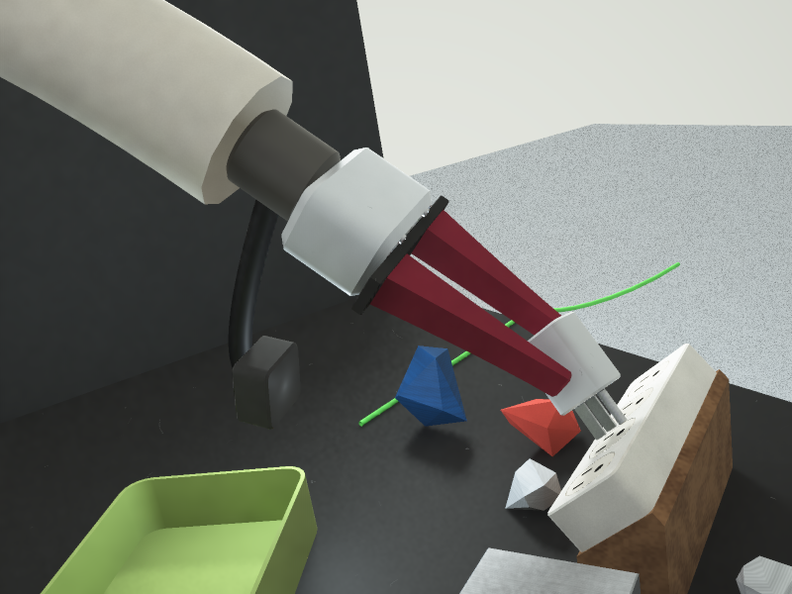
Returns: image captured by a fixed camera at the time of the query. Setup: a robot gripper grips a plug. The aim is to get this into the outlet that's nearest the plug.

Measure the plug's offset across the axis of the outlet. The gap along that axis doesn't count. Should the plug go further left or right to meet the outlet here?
left
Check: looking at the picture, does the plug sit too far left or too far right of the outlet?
Too far right
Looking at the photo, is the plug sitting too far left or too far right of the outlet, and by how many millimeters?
Too far right, 4.3 mm
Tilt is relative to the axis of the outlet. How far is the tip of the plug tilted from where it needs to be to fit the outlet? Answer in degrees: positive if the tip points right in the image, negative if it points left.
-7°
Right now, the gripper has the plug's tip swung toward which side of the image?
Left
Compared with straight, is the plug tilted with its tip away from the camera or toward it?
It's tilted with its tip toward the camera.
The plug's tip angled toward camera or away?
toward
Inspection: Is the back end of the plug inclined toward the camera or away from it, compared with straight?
The back end is inclined 8° away from the camera.
